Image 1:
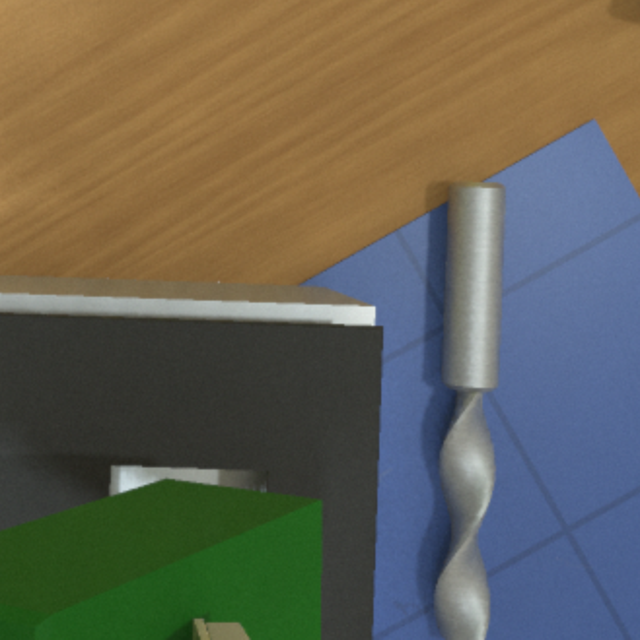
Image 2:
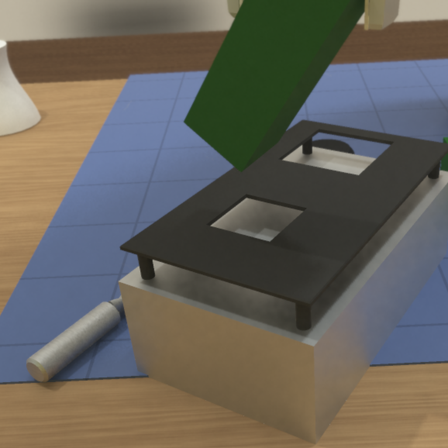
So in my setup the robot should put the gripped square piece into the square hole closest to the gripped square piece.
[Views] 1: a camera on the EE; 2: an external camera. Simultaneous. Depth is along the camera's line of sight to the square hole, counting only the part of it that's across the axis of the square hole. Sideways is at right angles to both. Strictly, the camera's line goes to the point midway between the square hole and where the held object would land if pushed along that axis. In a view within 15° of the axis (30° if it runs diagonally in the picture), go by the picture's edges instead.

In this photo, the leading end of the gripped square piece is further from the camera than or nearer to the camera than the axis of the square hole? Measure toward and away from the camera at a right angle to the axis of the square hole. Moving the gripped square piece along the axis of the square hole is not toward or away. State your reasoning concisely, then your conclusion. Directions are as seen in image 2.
Image 2: tip at (231, 134), square hole at (257, 216)
Image 1: tip at (244, 572), square hole at (187, 547)
Let g be the gap along the axis, d the offset away from image 2's camera, and s the offset to the right in image 2
s ≈ -6.8 mm
In image 2 it looks 27.8 mm out along the axis: 0.88 g + 0.48 d + 0.01 s = 27.8
In image 1 it looks 6.3 mm out along the axis: 0.29 g + 0.94 d + 0.17 s = 6.3
Solving: g = 32.9 mm, d = -2.2 mm
So: nearer

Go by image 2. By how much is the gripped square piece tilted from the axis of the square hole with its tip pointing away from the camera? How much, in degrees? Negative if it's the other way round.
+22

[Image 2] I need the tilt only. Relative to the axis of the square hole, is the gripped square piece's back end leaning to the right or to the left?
right

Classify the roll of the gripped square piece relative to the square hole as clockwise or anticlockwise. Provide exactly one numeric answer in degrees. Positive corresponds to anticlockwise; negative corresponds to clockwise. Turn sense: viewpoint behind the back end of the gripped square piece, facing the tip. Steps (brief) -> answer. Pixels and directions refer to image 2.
Across its tip, its midline runs from (206, 113) to (256, 156)
Matched to the square hole, that would run from (206, 112) to (255, 157)
So it's rolled about 2° anticlockwise
So: +2
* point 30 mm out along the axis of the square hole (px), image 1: (210, 604)
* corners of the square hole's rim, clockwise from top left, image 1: (111, 465), (269, 471), (263, 629), (105, 623)
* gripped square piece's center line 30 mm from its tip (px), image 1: (140, 622)
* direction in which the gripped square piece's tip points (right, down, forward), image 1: [0.57, 0.03, 0.82]
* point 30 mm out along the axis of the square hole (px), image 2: (251, 139)
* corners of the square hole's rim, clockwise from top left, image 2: (205, 224), (246, 194), (307, 208), (269, 241)
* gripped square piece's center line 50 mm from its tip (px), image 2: (301, 13)
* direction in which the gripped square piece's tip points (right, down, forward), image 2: [-0.45, 0.53, 0.72]
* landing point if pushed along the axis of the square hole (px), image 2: (238, 220)
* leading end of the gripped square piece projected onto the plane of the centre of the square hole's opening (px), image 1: (213, 515)

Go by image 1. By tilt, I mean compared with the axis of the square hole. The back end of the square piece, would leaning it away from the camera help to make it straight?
Yes

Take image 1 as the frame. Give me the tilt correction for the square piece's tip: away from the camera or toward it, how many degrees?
Toward the camera, 18°
